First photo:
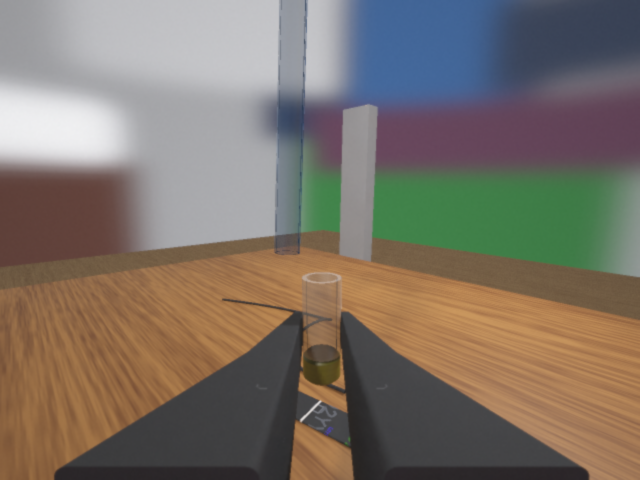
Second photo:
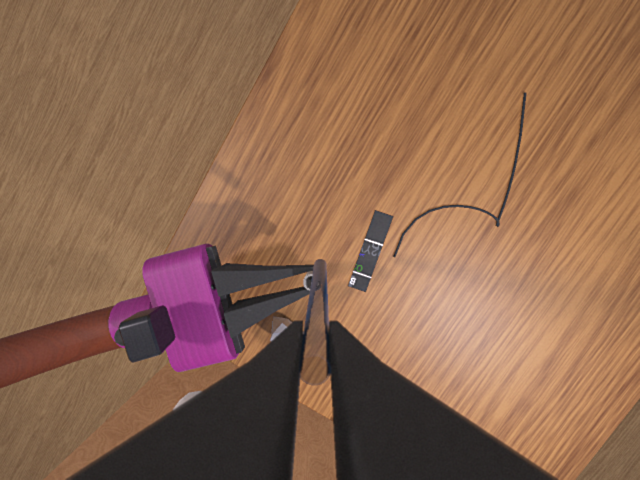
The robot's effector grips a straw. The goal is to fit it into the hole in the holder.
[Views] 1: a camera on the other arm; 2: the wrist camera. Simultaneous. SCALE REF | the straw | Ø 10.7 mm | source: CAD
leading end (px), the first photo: (287, 252)
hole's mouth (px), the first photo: (321, 277)
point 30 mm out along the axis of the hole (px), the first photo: (321, 199)
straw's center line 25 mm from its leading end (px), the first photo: (288, 192)
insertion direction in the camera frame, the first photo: [0.00, 0.99, 0.16]
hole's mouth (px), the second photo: (311, 282)
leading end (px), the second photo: (320, 264)
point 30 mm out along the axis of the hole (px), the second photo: (309, 291)
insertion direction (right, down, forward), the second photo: [0.04, -0.09, 0.99]
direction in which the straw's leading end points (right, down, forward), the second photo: [0.01, -0.13, 0.99]
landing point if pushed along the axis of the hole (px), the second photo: (320, 263)
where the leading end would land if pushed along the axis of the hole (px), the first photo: (287, 269)

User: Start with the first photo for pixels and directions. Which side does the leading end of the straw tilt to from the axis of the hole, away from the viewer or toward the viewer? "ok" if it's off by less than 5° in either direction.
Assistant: ok

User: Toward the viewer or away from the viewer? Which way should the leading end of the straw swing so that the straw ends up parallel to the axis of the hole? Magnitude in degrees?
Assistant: 1° away

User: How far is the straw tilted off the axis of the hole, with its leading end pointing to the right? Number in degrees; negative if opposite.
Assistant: -2

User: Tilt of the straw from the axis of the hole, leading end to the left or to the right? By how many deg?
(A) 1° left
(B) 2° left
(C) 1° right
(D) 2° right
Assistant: B

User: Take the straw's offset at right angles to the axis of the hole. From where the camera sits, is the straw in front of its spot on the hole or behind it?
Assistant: behind

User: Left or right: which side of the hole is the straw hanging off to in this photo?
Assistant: left
